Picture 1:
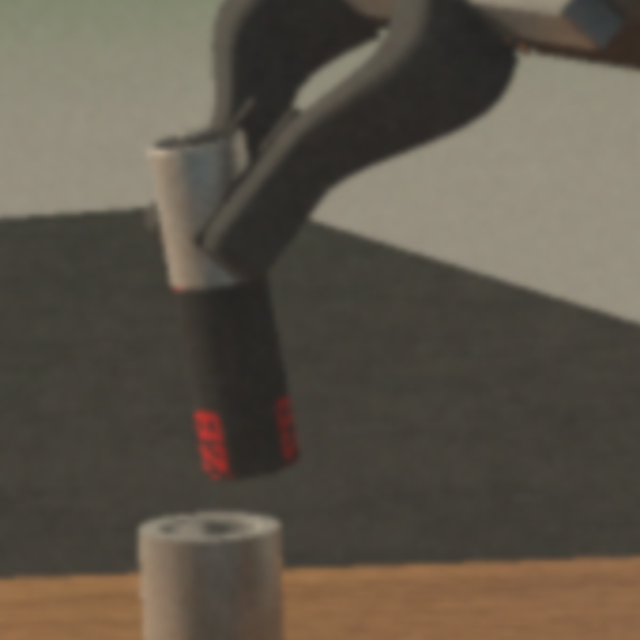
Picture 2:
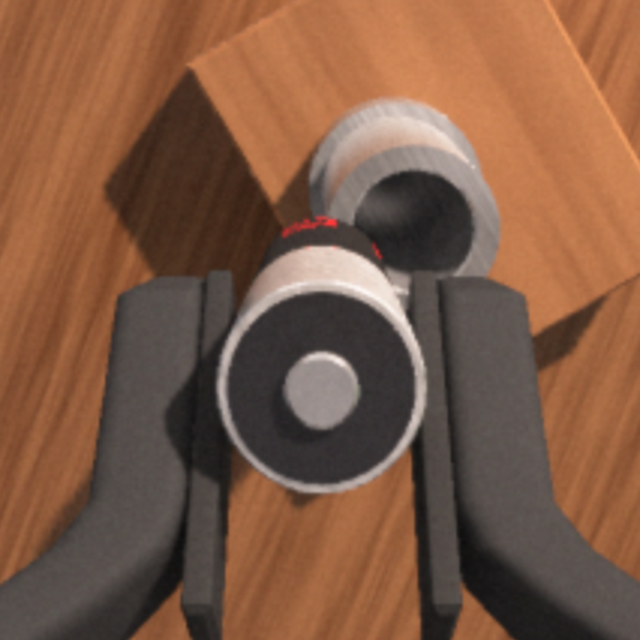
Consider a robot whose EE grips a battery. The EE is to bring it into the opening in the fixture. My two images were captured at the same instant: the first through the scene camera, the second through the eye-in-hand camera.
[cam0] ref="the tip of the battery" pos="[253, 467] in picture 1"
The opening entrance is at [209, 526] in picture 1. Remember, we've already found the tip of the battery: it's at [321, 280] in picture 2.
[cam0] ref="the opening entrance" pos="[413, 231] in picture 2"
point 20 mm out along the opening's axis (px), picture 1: [202, 394]
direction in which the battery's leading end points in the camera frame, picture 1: [0.18, 0.98, 0.01]
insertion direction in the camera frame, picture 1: [0.05, 1.00, -0.05]
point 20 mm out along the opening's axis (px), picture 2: [433, 277]
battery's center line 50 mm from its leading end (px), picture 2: [321, 387]
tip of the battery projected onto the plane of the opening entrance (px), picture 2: [319, 256]
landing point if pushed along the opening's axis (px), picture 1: [256, 536]
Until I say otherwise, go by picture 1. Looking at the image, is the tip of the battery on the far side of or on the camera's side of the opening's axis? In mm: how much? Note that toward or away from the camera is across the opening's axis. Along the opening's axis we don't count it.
camera's side, 10 mm
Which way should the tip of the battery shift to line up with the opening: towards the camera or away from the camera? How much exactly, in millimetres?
away, 10 mm
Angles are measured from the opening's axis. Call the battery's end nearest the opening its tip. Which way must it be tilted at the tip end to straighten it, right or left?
left
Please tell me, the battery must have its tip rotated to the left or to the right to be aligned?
To the left.
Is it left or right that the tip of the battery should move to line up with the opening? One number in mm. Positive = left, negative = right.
+7
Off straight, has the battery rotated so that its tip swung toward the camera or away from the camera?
Away from the camera
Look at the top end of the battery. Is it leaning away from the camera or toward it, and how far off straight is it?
Toward the camera, 4 degrees
